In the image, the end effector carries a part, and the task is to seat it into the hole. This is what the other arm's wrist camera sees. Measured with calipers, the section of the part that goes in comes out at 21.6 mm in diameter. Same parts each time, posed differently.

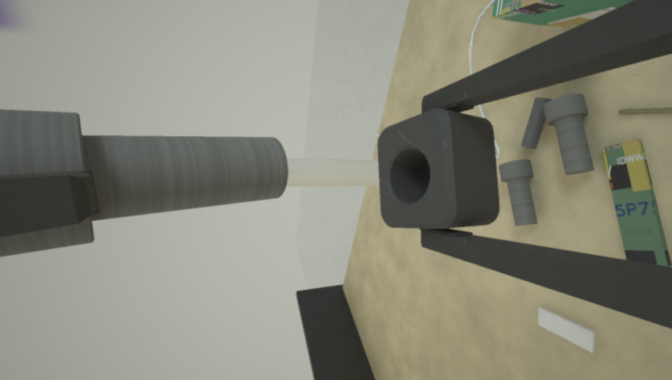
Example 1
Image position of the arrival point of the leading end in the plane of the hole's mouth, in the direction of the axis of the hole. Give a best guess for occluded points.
[388, 173]
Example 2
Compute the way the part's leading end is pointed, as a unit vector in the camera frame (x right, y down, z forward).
[0.78, -0.09, 0.61]

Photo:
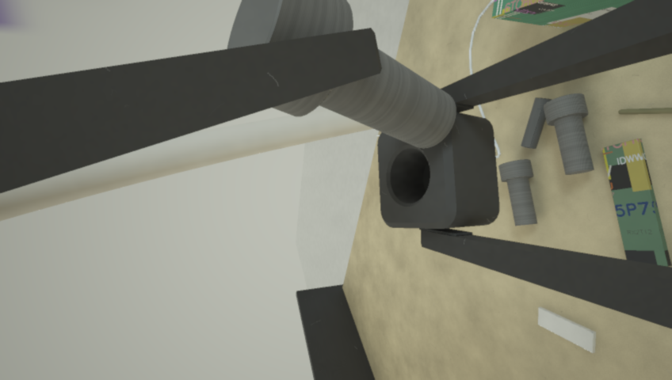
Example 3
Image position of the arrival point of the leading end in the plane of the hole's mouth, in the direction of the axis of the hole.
[433, 120]
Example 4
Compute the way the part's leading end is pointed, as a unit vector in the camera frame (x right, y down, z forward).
[0.78, 0.18, 0.60]
